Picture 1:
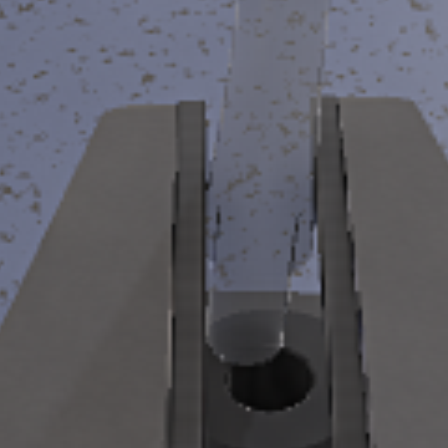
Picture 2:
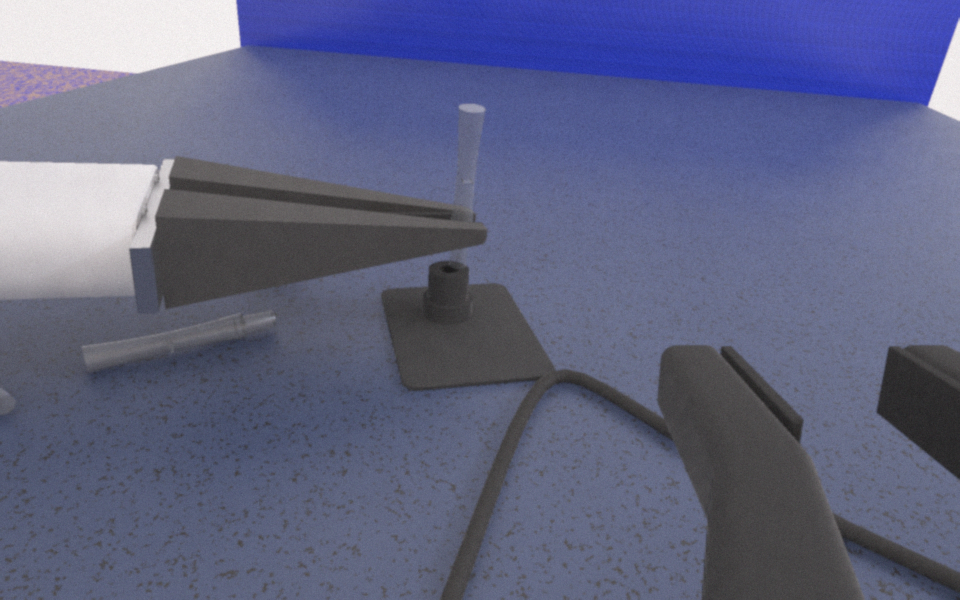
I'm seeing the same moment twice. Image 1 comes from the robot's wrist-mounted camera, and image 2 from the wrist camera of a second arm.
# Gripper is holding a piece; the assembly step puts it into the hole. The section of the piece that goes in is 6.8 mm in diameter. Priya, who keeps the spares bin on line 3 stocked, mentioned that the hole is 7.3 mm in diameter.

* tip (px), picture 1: (243, 339)
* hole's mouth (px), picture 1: (269, 377)
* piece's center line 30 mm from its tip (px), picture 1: (276, 63)
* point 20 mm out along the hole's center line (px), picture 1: (264, 202)
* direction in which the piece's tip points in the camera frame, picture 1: [-0.04, 0.77, 0.64]
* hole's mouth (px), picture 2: (449, 269)
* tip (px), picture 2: (457, 265)
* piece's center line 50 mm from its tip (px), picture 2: (468, 149)
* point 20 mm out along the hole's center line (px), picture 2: (451, 223)
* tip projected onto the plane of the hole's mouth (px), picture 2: (457, 266)
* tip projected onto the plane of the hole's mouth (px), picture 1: (244, 343)

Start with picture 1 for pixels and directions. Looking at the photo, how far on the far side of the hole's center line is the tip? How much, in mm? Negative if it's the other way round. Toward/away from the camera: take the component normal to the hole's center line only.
4.2

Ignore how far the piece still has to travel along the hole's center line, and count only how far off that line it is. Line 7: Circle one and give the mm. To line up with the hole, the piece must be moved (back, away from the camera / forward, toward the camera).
Forward, toward the camera, 4.2 mm

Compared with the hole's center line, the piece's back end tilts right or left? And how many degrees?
right, 7 degrees

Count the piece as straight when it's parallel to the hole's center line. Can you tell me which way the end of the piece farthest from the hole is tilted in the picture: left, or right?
Right

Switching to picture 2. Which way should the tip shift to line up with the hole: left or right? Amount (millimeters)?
left, 3.5 mm
